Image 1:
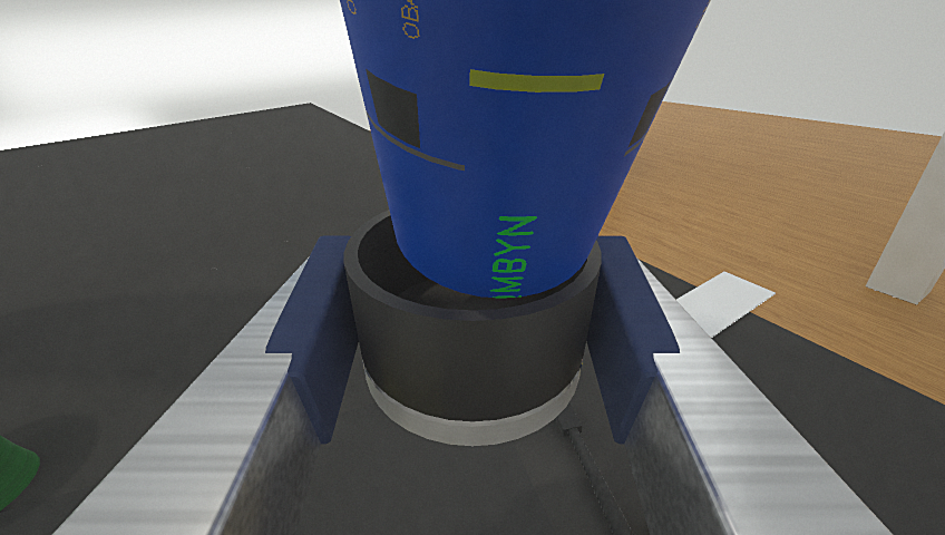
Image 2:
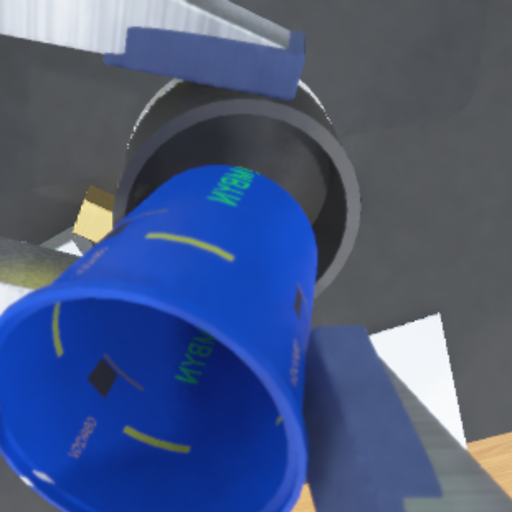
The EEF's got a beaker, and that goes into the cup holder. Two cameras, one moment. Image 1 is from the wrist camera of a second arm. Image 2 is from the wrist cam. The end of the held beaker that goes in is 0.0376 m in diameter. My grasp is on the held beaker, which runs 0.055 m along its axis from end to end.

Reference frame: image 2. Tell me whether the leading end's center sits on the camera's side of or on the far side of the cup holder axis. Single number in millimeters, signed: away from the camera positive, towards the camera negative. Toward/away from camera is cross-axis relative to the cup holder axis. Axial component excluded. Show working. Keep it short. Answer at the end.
Image 2: leading end at [222, 257], cup holder at [233, 229]
Image 1: leading end at [493, 221], cup holder at [472, 241]
Let g be the gap along the axis, d the offset away from image 2's camera, and s the offset to the right in image 2
s ≈ -2.7 mm
In image 2 it looks 5.3 mm out along the axis: 0.44 g + 0.9 d + 0.02 s = 5.3
In image 1 it looks 3.8 mm out along the axis: 0.88 g + 0.14 d + 0.45 s = 3.8
Solving: g = 5.2 mm, d = 3.4 mm
Answer: 3.4

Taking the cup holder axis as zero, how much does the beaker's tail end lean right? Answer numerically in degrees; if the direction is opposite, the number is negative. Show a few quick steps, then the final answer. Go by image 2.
Leading end at [222, 257]
50 mm back along its center line: [139, 416]
If it were straight, that would be at [231, 428]
The difference has a component of 90.8 px left
At about 6.91 px/mm, that's 90.8 / 6.91 = 13.1 mm
Its tail end leans asin(13.1 / 50) = 15° that way, so its leading end points right
Answer: -15

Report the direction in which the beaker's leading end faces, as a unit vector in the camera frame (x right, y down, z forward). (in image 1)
[-0.04, 0.69, 0.73]

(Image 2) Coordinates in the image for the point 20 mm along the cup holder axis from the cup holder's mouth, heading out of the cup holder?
[237, 279]

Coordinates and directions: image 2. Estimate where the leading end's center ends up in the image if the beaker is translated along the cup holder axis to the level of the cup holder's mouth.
[221, 245]

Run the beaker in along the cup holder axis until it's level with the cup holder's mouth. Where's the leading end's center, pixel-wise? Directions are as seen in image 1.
[492, 245]
